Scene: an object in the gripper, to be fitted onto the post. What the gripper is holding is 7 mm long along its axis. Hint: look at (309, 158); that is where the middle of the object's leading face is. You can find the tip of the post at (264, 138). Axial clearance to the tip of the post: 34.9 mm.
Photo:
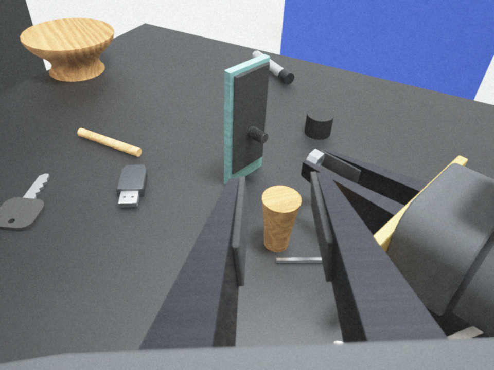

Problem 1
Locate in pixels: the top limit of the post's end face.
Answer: (267, 133)
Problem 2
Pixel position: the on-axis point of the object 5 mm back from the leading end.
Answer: (316, 162)
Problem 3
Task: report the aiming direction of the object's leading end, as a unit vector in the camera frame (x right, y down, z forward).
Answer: [-0.79, -0.49, 0.37]
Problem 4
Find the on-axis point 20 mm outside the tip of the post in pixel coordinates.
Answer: (287, 151)
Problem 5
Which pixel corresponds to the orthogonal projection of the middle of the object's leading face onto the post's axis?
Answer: (306, 161)
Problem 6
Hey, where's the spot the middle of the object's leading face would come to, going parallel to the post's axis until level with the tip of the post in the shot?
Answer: (268, 136)
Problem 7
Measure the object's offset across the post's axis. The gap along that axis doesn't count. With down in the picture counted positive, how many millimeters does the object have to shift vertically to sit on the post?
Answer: 2.7 mm
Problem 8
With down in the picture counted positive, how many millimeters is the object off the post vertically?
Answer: -2.7 mm
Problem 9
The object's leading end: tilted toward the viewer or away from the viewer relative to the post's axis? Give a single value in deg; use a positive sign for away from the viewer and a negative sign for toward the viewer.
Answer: -8
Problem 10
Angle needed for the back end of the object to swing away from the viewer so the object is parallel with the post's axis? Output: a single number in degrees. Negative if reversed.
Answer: -8
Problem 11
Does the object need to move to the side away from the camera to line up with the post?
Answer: No
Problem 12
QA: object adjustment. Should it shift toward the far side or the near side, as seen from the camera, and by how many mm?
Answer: Near side, 2.4 mm
